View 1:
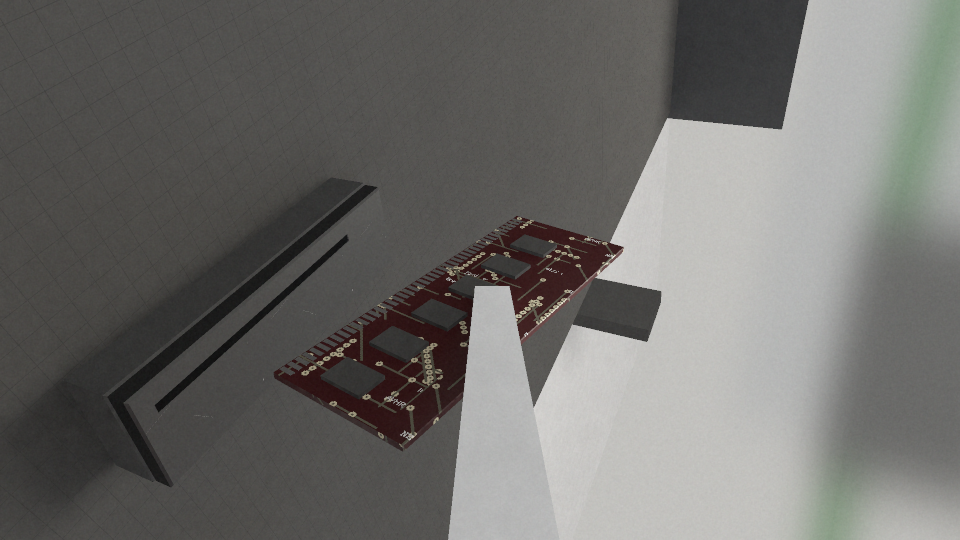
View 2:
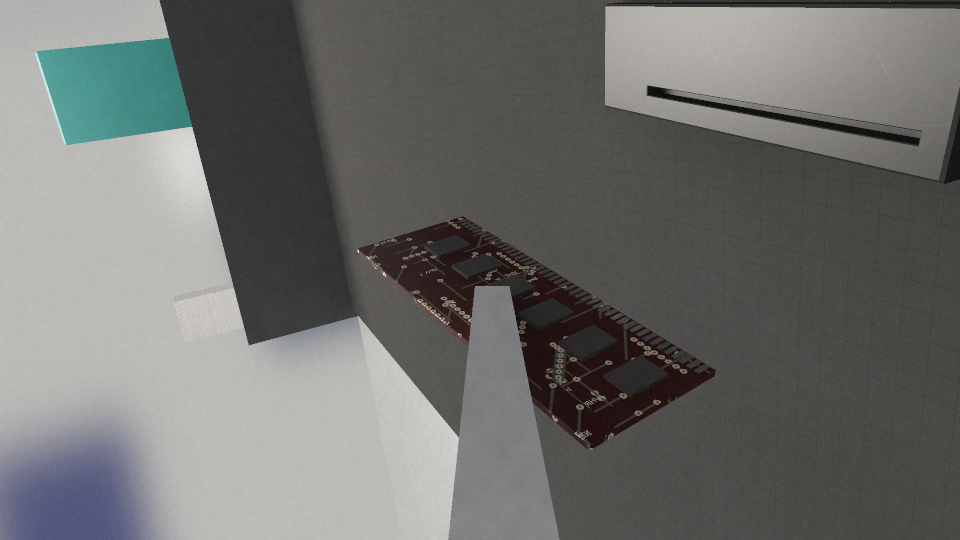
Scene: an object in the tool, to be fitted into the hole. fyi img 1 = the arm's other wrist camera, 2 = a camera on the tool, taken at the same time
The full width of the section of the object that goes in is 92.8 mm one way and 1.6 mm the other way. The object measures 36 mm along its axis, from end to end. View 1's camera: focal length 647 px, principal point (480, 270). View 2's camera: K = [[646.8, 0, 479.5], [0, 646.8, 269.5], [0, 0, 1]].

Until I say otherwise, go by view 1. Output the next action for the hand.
Tilt the object's rear end 7.2 degrees up in the image and 7.3 degrees away from the camera, pivoting on its leading end. Turn it 6.7 degrees counterclockwise, as seen from its rear end. Move the object 19 mm down in the image and 28 mm away from the camera. Then slide it straight in.
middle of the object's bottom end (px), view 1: (418, 281)
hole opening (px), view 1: (267, 310)
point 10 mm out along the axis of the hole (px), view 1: (291, 316)
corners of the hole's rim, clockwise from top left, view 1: (158, 402), (345, 235), (347, 242), (161, 410)
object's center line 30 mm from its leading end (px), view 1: (515, 318)
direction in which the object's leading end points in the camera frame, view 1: [-0.81, -0.29, 0.51]
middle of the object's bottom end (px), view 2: (564, 280)
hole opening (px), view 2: (753, 109)
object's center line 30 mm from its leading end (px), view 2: (469, 319)
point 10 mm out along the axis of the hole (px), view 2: (726, 114)
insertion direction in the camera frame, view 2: [0.90, -0.24, 0.36]
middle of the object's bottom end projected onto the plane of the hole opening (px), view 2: (759, 225)
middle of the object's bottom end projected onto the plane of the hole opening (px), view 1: (224, 236)
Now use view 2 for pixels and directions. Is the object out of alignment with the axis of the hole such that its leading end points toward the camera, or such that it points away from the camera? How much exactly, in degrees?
away, 9.4 degrees
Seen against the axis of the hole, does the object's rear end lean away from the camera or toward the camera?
toward
